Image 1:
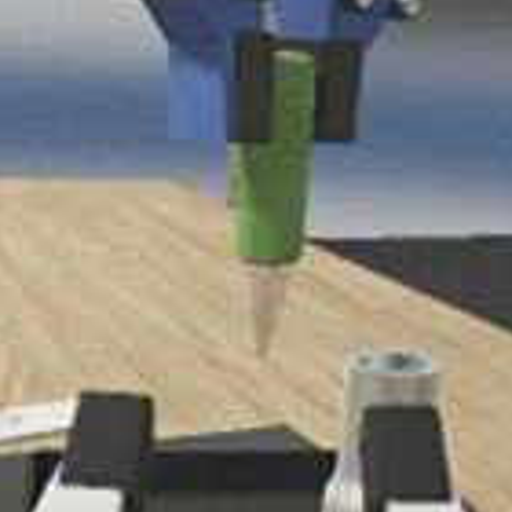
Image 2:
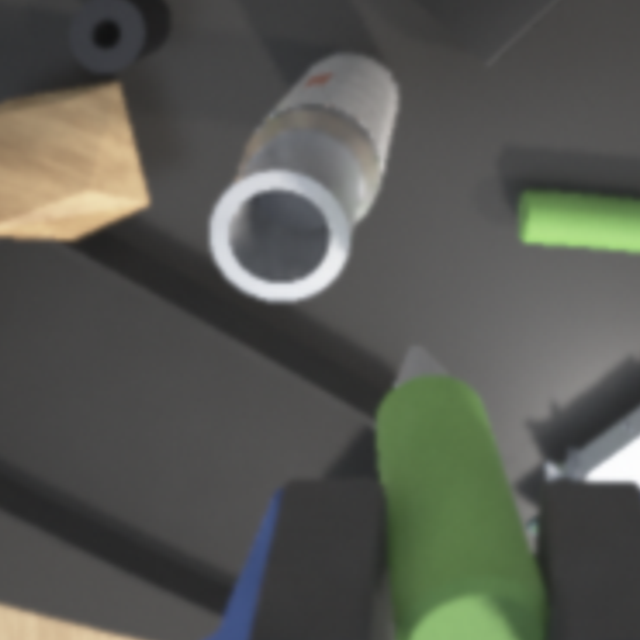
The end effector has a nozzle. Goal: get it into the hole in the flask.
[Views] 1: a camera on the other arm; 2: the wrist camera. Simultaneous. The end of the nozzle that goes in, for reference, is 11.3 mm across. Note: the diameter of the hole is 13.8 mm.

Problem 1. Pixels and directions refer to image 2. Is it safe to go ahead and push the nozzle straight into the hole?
No. Swing the nozzle's rear end 4.1 degrees left and 7.3 degrees to the far side, pivoting on its tip. Shift the nozzle 21.7 mm left and 13.2 mm to the near side. Then guide it straight in.
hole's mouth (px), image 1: (393, 362)
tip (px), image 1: (262, 355)
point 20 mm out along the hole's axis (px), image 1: (400, 260)
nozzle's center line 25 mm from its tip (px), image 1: (269, 232)
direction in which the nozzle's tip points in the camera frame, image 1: [-0.05, 0.96, 0.26]
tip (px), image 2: (416, 352)
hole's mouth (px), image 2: (278, 237)
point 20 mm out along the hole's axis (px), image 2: (248, 304)
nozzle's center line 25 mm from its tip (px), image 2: (434, 440)
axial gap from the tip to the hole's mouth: 0.3 mm
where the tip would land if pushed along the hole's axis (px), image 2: (416, 351)
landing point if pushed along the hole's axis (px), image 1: (262, 357)
